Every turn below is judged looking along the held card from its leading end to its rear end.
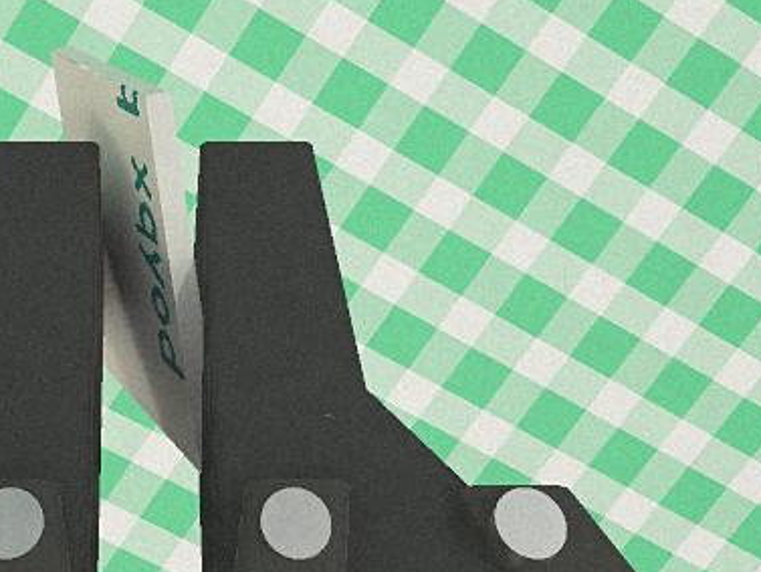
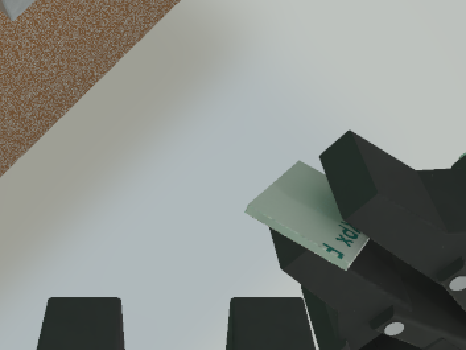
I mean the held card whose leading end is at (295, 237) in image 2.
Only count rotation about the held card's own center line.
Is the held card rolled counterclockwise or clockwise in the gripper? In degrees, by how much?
Counterclockwise, 22°

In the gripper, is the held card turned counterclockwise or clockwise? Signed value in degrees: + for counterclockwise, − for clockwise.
22
